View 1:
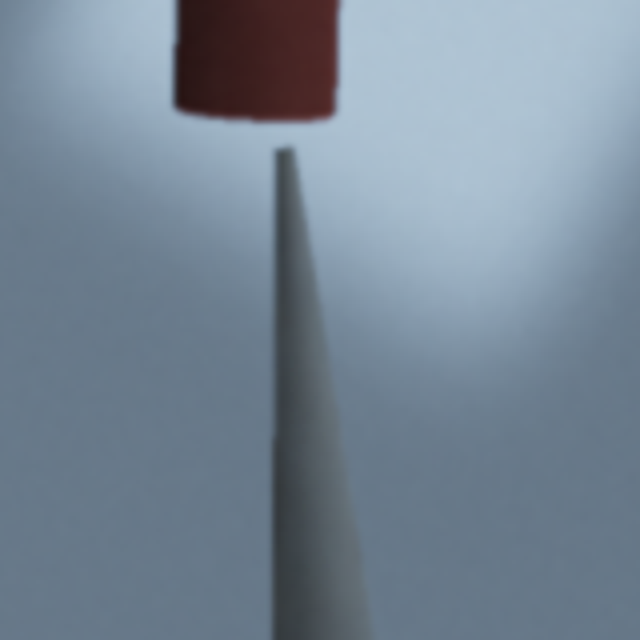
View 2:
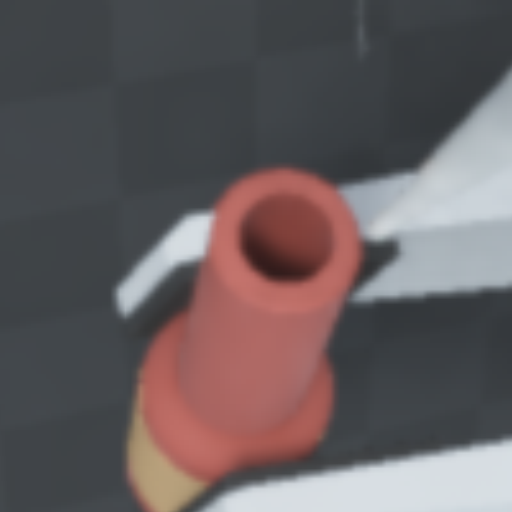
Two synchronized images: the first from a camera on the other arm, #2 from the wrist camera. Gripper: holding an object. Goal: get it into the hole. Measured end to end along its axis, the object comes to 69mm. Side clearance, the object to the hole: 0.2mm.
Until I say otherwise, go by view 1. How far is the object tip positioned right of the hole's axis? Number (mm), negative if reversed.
2.0

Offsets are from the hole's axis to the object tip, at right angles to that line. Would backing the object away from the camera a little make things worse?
No

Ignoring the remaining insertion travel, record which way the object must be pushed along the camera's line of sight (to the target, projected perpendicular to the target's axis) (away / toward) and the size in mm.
Away, 5.7 mm

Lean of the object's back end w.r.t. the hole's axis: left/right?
Right

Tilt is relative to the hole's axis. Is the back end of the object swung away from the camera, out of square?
No

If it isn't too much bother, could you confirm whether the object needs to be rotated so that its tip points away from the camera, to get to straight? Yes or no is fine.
No
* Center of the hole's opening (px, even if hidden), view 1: (254, 114)
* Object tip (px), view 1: (285, 148)
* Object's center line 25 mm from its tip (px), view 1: (319, 595)
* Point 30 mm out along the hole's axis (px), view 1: (241, 591)
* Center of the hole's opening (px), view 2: (286, 238)
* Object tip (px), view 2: (376, 230)
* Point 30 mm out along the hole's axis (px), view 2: (345, 57)
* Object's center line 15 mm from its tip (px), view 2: (475, 152)
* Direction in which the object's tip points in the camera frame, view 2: [-0.46, 0.29, 0.84]
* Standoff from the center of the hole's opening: 1.3 mm
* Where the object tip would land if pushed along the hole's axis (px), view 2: (373, 236)
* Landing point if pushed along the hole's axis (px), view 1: (285, 126)
